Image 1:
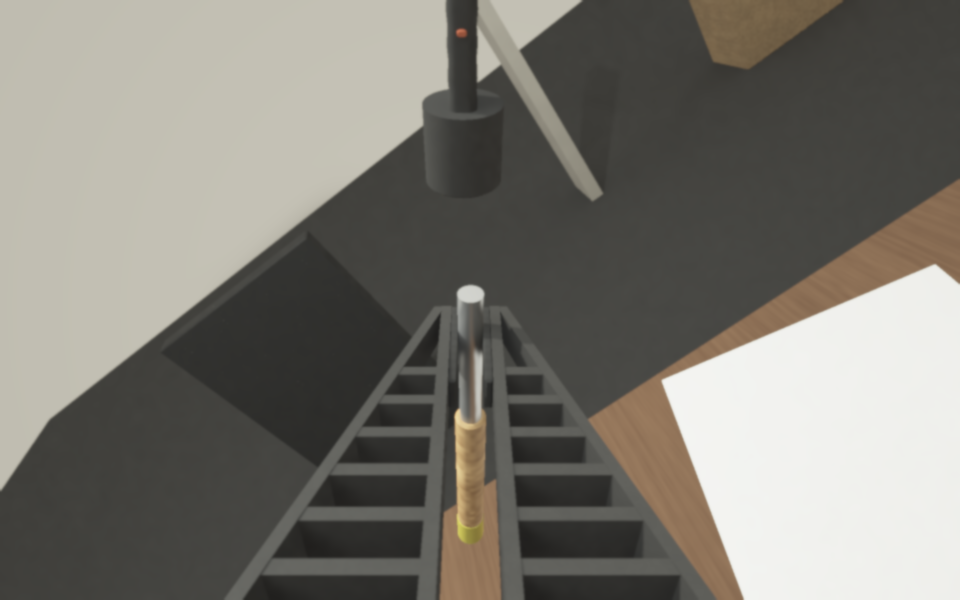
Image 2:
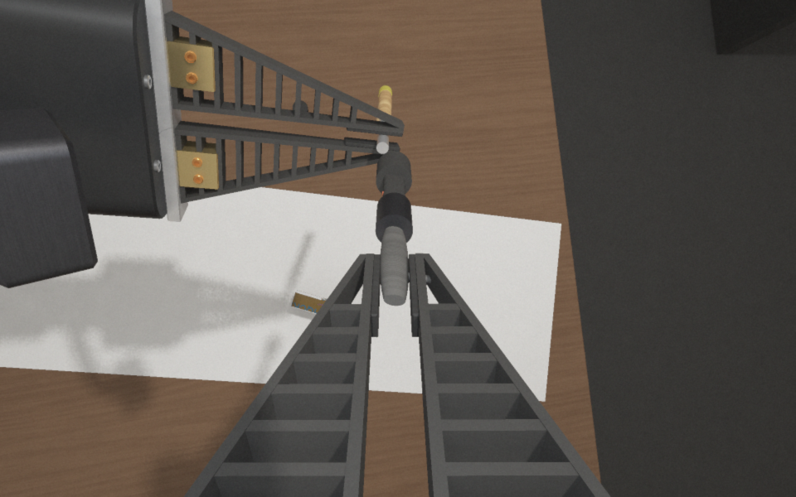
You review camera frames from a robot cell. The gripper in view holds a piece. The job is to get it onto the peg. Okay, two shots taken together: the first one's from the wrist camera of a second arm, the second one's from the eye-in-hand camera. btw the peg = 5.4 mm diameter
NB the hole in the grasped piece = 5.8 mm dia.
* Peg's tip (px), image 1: [470, 293]
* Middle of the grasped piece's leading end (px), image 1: [463, 179]
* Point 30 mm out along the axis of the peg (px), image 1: [470, 156]
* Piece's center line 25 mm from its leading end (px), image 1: [462, 32]
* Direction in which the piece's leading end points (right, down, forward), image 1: [0.00, 0.75, 0.66]
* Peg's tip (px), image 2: [382, 147]
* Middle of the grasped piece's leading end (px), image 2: [393, 166]
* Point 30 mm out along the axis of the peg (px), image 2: [381, 174]
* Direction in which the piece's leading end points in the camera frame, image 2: [0.00, -0.54, 0.84]
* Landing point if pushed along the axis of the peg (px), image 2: [393, 146]
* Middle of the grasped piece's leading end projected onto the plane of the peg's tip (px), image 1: [464, 279]

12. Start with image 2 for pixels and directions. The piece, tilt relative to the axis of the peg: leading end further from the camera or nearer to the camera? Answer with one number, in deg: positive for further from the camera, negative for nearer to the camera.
0

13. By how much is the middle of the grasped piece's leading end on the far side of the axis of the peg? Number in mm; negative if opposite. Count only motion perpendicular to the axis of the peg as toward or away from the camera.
-1

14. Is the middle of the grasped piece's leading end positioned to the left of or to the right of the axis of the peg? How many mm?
Right, 5 mm

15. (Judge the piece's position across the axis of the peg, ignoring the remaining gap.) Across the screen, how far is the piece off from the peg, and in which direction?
5 mm to the right
